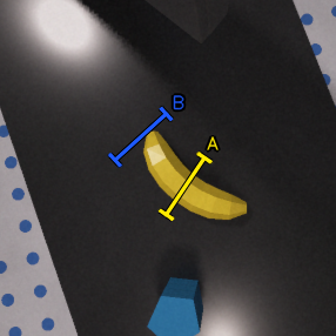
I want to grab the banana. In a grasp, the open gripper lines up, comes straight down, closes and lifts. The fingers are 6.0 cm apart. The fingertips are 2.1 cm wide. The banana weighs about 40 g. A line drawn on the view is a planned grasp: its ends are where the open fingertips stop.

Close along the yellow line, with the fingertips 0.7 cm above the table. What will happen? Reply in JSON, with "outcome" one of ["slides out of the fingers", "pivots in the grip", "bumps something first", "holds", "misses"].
{"outcome": "holds"}
